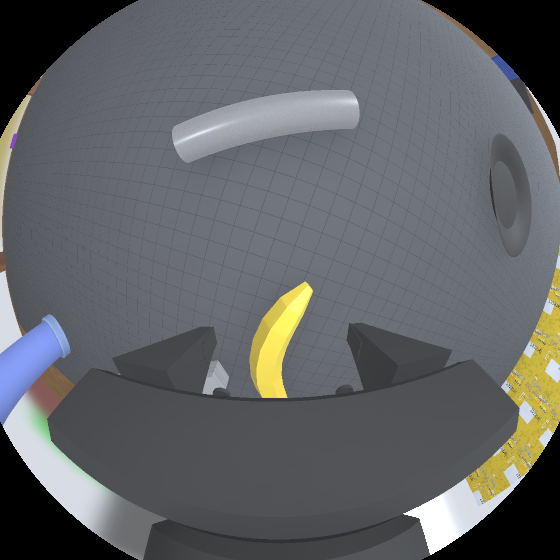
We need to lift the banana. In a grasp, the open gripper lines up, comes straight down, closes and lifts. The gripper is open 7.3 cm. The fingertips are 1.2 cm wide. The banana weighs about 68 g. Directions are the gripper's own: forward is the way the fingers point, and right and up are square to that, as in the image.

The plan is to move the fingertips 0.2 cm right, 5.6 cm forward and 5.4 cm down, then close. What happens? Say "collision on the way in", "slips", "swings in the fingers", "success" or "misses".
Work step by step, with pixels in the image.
Open fingertips: (244, 349) and (323, 347)
Their height above the table: 0.9 cm
Way in: clear.
The fingers overlap it by 1.7 cm from their tips.
Width at the pads: 3.5 cm
Once gripped, the pads press on it about 10° from head-on.
Weight: about 68 g
Center of mass: (272, 360), 1.2 cm horizontally from the middle of where it's gripped
The pads can hold that.
Answer: success

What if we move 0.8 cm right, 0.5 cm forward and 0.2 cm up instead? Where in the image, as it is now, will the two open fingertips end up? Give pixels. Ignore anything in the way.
(230, 327) and (357, 323)

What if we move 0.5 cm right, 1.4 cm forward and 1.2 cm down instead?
(232, 338) and (346, 335)
